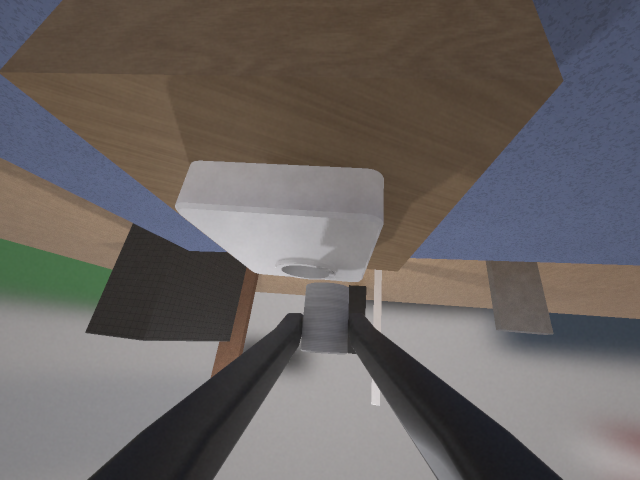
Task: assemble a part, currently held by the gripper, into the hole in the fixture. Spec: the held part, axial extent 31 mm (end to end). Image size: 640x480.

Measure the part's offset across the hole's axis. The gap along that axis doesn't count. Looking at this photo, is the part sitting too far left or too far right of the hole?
It's sitting too far right.
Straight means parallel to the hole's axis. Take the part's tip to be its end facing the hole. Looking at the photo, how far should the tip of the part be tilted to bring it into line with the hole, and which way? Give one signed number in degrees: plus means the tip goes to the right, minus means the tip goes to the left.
2°
